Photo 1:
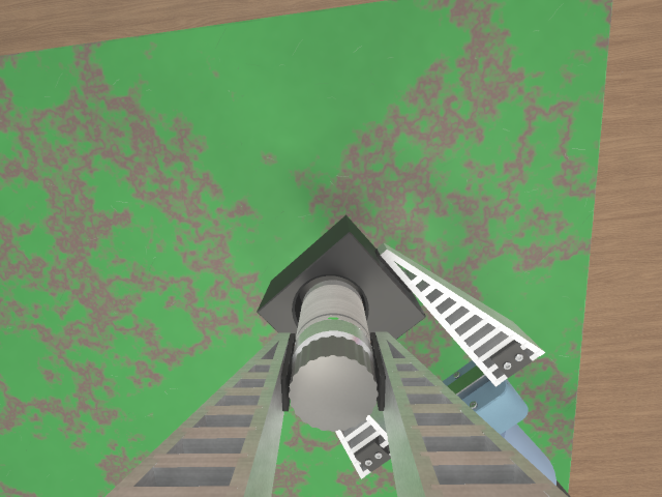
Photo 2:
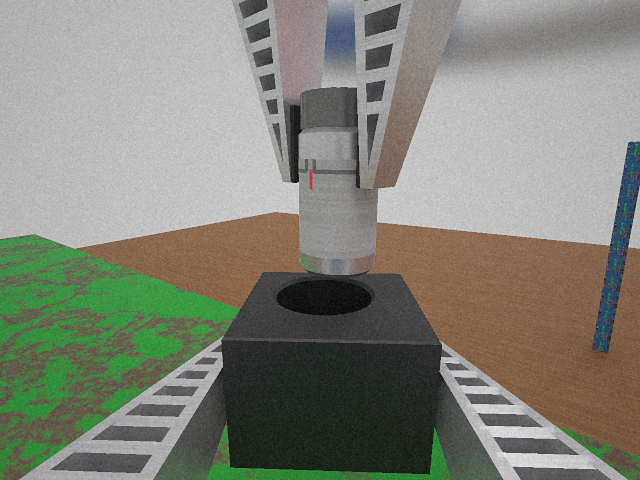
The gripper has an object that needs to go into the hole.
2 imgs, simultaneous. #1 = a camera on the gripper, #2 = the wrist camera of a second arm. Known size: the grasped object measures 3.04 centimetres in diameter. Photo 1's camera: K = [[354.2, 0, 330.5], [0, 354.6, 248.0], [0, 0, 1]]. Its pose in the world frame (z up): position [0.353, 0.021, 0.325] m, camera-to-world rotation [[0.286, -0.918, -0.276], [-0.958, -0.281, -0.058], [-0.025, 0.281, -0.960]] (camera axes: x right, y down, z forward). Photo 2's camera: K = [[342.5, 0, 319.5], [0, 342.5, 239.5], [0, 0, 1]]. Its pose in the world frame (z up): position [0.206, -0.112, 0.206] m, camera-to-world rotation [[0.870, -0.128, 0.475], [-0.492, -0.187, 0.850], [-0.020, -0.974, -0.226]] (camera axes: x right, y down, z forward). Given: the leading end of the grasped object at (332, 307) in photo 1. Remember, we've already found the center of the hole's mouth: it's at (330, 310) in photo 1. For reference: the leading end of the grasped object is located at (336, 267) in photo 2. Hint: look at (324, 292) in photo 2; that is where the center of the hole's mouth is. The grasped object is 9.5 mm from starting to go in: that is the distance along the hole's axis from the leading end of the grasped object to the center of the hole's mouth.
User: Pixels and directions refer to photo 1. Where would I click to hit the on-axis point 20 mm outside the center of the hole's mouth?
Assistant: (330, 328)
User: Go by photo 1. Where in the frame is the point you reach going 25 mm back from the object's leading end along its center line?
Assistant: (332, 331)
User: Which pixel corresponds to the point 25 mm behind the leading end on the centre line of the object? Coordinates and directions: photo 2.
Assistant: (338, 206)
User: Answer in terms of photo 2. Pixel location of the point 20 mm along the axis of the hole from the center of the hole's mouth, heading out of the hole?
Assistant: (324, 244)
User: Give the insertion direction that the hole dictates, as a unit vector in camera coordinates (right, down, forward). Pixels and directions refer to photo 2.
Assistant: [0.00, 0.97, 0.23]
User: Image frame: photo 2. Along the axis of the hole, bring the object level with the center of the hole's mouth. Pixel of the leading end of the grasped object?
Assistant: (336, 289)
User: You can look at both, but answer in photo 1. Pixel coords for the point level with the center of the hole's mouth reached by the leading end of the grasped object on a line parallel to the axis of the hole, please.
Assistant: (332, 299)
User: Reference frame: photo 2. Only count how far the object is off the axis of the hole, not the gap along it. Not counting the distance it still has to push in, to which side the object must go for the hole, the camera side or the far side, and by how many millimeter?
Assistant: To the camera side, 4.1 mm.
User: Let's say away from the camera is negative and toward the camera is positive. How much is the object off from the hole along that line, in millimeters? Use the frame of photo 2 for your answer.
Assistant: -4.1 mm
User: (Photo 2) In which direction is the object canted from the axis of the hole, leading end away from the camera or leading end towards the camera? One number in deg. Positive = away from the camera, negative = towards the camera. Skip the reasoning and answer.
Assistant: 0.1
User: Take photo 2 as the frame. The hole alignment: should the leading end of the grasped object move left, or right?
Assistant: left
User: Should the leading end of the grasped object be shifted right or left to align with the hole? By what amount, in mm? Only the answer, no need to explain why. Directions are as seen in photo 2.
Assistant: 5.2 mm left
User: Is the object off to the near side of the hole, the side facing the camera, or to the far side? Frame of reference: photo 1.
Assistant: near
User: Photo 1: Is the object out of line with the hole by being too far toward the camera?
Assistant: Yes
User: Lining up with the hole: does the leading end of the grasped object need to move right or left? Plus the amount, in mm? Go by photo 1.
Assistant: 1.1 mm left
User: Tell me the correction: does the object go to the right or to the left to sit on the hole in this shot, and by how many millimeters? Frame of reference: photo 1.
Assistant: To the left, 1.1 millimeters
